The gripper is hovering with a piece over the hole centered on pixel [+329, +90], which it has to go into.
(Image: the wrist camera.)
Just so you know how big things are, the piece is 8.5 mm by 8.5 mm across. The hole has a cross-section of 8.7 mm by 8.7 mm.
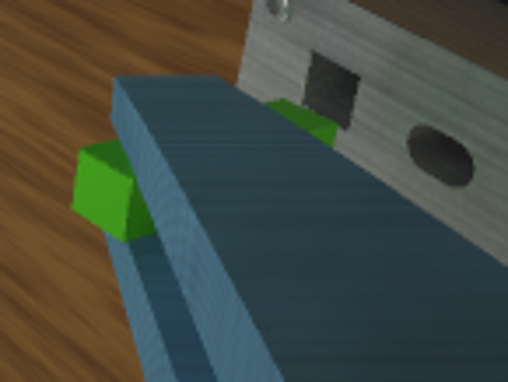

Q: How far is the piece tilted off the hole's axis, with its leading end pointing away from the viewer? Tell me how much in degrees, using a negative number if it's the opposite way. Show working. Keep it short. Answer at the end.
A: Leading end at (306, 138)
30 mm back along its center line: (160, 177)
If it were straight, that would be at (129, 162)
The difference has a component of 23.8 px toward the viewer
At about 4.84 px/mm, that's 23.8 / 4.84 = 4.9 mm
Its rear end leans asin(4.9 / 30) = 9° that way, so its leading end points away from the viewer
=> 9
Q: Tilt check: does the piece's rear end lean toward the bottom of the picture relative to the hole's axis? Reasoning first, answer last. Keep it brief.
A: Leading end at (306, 138)
30 mm back along its center line: (160, 177)
If it were straight, that would be at (129, 162)
The difference has a component of 18.6 px toward the bottom of the picture
At about 8.14 px/mm, that's 18.6 / 8.14 = 2.3 mm
Its rear end leans asin(2.3 / 30) = 4° that way, so its leading end points toward the top of the picture
=> Yes
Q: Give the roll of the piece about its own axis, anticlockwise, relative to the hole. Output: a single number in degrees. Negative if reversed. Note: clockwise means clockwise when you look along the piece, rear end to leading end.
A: 3
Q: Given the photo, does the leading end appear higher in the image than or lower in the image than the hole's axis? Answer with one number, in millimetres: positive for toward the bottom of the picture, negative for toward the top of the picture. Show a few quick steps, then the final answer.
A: Leading end at (306, 138), hole at (329, 90)
Gap along the axis ≈ 8.7 mm
Pushed straight in, it lands at (353, 131)
Its miss has a component of 44.2 px toward the bottom of the picture
Scale that way ≈ 7.28 px/mm
Offset = 44.2 / 7.28 = 6.1 mm
=> 6.1
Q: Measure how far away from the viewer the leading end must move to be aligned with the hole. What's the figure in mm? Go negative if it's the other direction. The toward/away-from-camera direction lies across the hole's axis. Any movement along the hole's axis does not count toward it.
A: 2.3
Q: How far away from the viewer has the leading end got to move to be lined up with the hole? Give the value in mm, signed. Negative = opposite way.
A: 2.3
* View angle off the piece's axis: 37°
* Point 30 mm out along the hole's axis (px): (162, 110)
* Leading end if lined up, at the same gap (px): (282, 96)
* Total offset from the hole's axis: 6.5 mm
